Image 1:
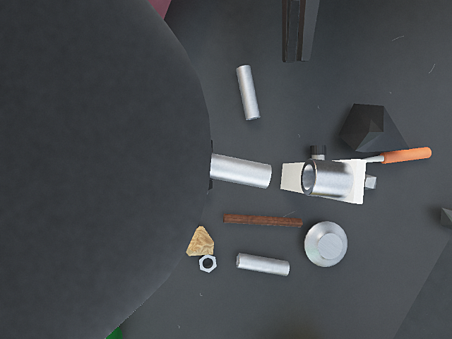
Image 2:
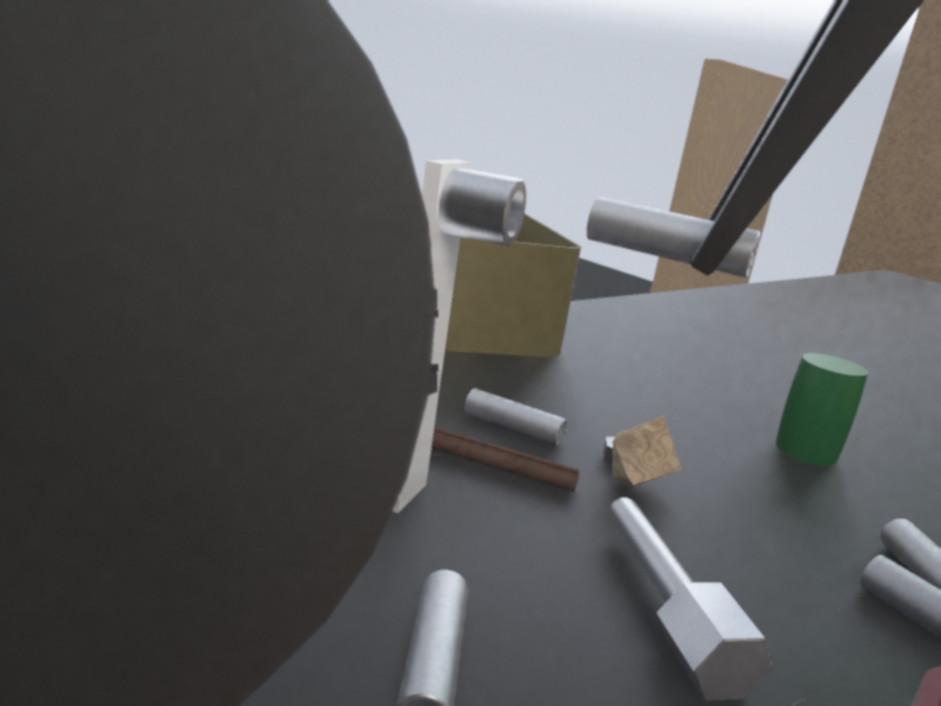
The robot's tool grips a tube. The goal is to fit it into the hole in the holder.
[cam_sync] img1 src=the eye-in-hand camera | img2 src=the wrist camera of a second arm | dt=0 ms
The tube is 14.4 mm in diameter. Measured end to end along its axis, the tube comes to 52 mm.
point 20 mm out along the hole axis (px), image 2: [571, 224]
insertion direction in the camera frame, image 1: [0.99, 0.10, 0.14]
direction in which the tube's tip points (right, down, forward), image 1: [0.97, 0.19, 0.11]
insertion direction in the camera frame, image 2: [-0.92, -0.25, 0.30]

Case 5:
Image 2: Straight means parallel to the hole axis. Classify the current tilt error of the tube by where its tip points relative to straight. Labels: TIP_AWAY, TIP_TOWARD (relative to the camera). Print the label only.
TIP_AWAY

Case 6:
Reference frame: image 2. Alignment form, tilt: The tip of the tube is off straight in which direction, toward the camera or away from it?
The tip is off straight by 5° away from the camera.
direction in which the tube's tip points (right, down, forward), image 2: [-0.88, -0.29, 0.38]
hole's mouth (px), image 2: [515, 213]
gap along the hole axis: 26.6 mm
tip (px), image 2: [594, 218]

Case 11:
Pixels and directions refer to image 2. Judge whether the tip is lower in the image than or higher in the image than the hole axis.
higher

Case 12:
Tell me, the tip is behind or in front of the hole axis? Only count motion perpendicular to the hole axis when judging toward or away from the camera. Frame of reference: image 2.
behind

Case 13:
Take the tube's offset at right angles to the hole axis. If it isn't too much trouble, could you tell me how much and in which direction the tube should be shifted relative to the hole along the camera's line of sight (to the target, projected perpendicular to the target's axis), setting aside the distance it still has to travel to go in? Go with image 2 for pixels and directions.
1.9 mm toward the camera
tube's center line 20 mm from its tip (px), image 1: [235, 170]
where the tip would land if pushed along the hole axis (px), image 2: [519, 203]

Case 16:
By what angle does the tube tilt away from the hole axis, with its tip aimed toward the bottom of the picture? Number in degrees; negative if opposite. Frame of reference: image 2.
-2

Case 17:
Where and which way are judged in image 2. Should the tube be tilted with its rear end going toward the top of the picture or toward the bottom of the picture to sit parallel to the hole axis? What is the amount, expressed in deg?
2 degrees up
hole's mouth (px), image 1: [307, 176]
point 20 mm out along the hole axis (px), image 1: [277, 173]
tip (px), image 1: [267, 176]
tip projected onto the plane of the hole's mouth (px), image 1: [309, 180]
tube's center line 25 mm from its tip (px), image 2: [668, 235]

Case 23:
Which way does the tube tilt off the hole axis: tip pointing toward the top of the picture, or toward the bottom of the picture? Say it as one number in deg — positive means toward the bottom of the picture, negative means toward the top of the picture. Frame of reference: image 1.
6

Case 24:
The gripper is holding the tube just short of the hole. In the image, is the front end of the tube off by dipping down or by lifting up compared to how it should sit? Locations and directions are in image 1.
down

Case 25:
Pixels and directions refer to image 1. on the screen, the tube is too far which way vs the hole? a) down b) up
a

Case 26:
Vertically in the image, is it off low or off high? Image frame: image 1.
Low
